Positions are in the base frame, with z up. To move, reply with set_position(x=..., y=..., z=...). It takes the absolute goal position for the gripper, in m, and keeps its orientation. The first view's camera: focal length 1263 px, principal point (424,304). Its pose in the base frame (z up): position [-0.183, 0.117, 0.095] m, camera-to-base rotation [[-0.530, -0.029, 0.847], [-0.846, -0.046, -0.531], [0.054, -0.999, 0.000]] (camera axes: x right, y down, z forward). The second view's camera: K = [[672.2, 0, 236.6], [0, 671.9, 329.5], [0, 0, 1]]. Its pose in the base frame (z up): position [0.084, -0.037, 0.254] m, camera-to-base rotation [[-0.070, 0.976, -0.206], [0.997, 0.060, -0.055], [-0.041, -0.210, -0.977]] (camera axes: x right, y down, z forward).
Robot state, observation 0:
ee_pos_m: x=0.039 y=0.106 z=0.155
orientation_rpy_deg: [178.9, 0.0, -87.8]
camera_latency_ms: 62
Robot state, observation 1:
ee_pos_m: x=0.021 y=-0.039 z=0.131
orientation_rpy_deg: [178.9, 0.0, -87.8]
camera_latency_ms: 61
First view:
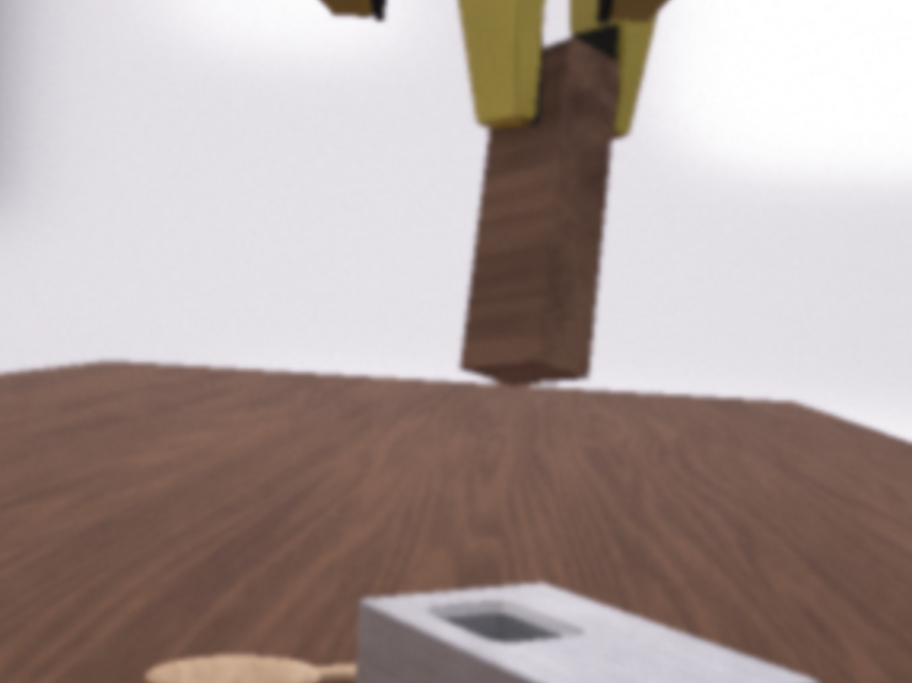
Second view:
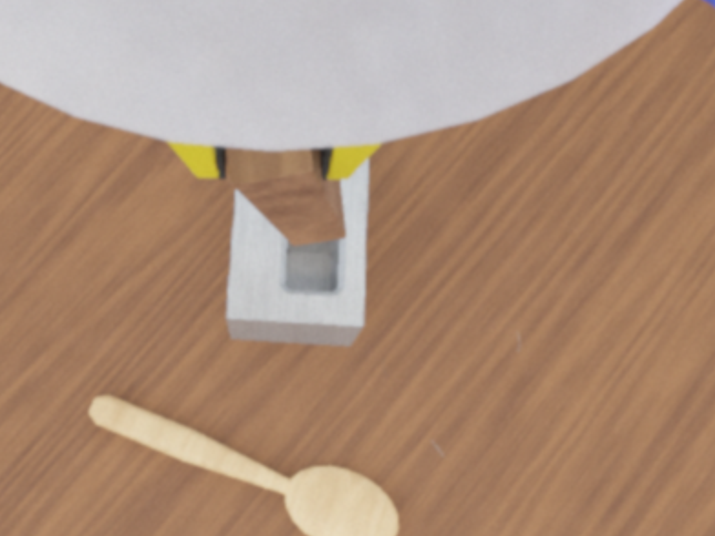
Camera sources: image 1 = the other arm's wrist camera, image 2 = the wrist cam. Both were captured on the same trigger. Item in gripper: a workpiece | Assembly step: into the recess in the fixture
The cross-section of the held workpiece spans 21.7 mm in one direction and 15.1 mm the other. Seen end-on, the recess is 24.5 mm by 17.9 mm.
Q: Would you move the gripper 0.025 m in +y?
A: set_position(x=0.021, y=-0.014, z=0.131)

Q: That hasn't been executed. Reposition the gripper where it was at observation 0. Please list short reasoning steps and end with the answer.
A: Now at x=0.021 y=-0.039 z=0.131
Move by x=0.018 y=0.145 z=0.024
x: 0.021 + 0.018 = 0.039
y: -0.039 + 0.145 = 0.106
z: 0.131 + 0.024 = 0.155
=> set_position(x=0.039, y=0.106, z=0.155)

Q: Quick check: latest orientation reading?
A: [178.9, 0.0, -87.8]
